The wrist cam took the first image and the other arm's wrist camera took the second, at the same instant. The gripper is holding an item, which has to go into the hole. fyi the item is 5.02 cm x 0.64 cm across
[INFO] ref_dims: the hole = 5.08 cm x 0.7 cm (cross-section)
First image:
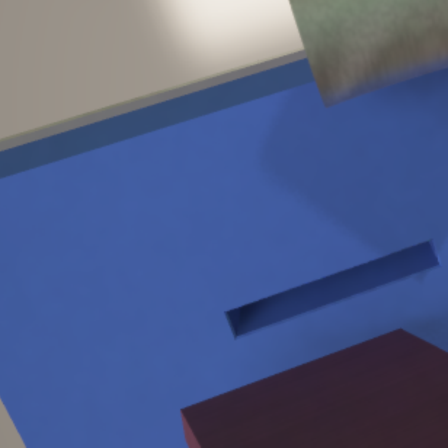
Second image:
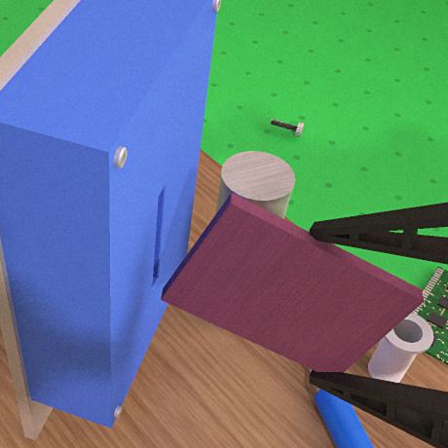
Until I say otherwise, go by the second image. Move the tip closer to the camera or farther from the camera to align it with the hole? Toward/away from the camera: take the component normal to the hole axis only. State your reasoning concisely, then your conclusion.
The second image: tip at (193, 249), hole at (158, 241)
The first image: tip at (301, 379), hole at (335, 288)
Let g be the gap along the axis, d the offset away from the second image's camera, and s the offset downward in the second image
s ≈ -0.8 mm
In the second image it looks 12.7 mm out along the axis: 0.98 g + 0.2 d = 12.7
In the first image it looks 17.7 mm out along the axis: 0.47 g - 0.71 d + 0.53 s = 17.7
Solving: g = 16.0 mm, d = -14.9 mm
Answer: farther
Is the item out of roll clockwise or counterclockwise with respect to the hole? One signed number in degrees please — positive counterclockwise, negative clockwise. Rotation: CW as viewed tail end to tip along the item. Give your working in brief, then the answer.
Across its tip, its midline runs from (161, 294) to (231, 197)
Matched to the hole, that would run from (163, 284) to (229, 206)
So it's rolled about 11° clockwise
Answer: -11
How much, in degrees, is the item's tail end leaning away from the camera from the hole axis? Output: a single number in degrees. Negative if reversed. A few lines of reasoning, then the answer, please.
If it were straight, the item would be seen about 82° from end-on
It's seen about 104° from end-on
Its tail end leans 104 - 82 = 22° farther from the camera, so its tip points closer to the camera
Answer: +22
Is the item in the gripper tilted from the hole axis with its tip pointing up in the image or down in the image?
up
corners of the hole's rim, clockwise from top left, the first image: (226, 312), (432, 240), (439, 265), (236, 337)
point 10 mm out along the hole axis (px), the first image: (338, 309)
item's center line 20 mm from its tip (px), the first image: (337, 410)
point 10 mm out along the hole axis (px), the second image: (183, 248)
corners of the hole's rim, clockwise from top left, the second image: (165, 184), (158, 278), (152, 290), (158, 196)
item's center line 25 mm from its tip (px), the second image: (255, 278)
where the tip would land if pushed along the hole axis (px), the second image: (151, 236)
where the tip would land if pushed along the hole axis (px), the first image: (301, 338)
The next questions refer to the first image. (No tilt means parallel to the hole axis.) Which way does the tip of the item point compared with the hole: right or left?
Left
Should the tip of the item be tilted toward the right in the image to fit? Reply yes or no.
yes
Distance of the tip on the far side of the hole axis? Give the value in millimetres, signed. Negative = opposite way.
+12.1
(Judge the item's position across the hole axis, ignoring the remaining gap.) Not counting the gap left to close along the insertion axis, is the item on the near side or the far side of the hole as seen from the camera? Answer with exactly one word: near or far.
far
